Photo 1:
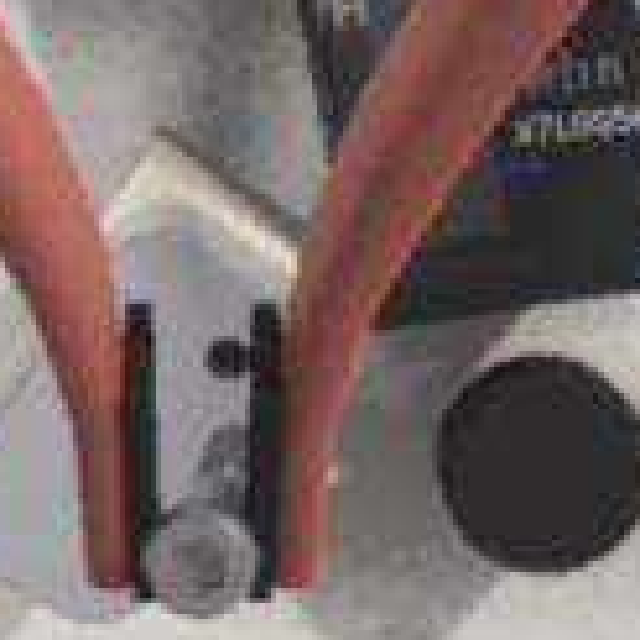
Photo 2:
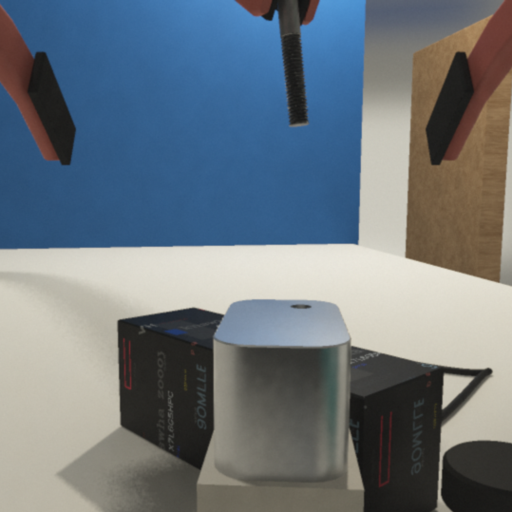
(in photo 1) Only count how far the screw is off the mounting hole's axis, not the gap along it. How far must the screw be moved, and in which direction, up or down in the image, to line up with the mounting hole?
1.9 mm down
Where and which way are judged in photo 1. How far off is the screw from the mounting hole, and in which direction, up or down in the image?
1.9 mm up
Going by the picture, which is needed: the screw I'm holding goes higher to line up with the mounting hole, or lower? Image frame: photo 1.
lower
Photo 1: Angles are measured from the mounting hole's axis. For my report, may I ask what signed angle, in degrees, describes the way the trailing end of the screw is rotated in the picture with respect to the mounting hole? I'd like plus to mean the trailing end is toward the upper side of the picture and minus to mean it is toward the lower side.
+4°
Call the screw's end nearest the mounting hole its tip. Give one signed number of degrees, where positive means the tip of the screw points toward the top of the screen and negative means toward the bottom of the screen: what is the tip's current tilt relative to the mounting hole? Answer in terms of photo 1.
-4
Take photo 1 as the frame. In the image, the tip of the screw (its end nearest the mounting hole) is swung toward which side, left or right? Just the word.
right
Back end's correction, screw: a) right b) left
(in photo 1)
a
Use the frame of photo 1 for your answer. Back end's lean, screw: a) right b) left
b
